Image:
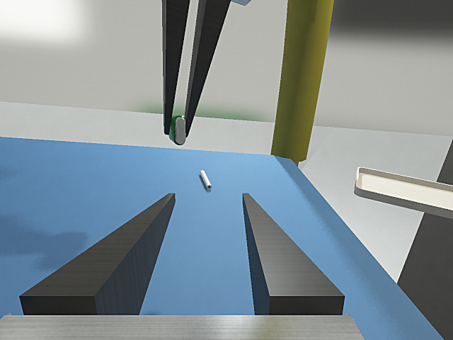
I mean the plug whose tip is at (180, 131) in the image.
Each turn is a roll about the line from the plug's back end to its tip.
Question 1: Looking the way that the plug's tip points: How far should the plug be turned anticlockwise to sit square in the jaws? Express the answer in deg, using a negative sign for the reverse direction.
+10
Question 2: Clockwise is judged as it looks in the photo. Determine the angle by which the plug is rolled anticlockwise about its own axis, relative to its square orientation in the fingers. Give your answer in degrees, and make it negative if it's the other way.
+10
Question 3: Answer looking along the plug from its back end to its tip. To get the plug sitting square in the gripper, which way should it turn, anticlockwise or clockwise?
Anticlockwise
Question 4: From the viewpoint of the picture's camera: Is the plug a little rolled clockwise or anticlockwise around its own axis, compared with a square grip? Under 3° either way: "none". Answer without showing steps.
Anticlockwise
